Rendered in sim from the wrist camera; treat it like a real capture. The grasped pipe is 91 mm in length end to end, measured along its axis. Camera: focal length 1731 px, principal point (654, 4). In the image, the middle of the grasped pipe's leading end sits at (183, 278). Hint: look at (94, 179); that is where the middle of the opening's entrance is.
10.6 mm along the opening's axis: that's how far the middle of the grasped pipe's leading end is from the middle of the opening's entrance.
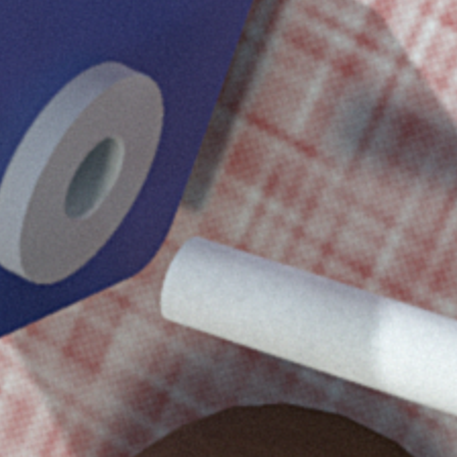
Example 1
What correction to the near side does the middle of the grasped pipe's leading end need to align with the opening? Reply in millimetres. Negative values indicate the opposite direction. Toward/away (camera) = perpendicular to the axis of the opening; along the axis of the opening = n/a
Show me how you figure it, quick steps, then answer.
Leading end at (183, 278), opening at (94, 179)
Gap along the axis ≈ 10.6 mm
Pushed straight in, it lands at (77, 225)
Its miss has a component of 8.1 px to the far side
Scale that way ≈ 4.85 px/mm
Offset = 8.1 / 4.85 = 1.7 mm
Final answer: 1.7
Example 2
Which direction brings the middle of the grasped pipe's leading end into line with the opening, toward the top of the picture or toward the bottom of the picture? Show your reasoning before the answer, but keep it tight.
Leading end at (183, 278), opening at (94, 179)
Gap along the axis ≈ 10.6 mm
Pushed straight in, it lands at (77, 225)
Its miss has a component of 48.5 px toward the bottom of the picture
Scale that way ≈ 12.03 px/mm
Offset = 48.5 / 12.03 = 4.0 mm
Final answer: Up
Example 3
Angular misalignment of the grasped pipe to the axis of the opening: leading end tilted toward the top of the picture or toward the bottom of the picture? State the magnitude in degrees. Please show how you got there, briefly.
Leading end at (183, 278)
20 mm back along its center line: (400, 349)
If it were straight, that would be at (388, 380)
The difference has a component of 33.5 px toward the top of the picture
At about 12.46 px/mm, that's 33.5 / 12.46 = 2.7 mm
Its rear end leans asin(2.7 / 20) = 8° that way, so its leading end points toward the bottom of the picture
Final answer: 8 deg down
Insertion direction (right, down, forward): [-0.90, -0.40, 0.18]
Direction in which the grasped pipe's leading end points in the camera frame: [-0.95, -0.27, 0.18]
